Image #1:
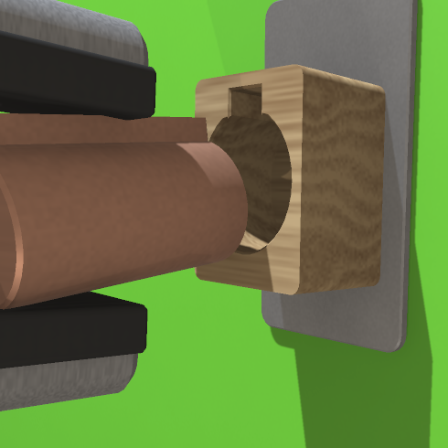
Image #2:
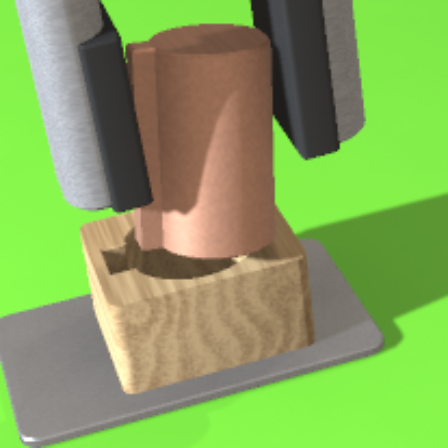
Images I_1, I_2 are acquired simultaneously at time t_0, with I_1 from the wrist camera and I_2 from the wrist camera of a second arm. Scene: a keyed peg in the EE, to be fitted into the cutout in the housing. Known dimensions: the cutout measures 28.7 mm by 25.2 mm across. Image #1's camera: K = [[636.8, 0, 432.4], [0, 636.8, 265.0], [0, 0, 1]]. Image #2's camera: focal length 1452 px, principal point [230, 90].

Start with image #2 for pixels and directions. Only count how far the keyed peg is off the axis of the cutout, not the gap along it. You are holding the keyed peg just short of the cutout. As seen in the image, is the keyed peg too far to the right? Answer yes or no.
Yes

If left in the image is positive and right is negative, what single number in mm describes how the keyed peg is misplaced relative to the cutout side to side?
-5 mm

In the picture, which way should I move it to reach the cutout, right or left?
left

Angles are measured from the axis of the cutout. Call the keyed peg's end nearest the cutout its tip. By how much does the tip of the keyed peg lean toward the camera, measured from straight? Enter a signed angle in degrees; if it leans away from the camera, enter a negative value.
9°

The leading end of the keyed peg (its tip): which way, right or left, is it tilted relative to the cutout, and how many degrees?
Left, 5°

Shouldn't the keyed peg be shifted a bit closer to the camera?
No

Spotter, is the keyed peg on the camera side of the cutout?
Yes
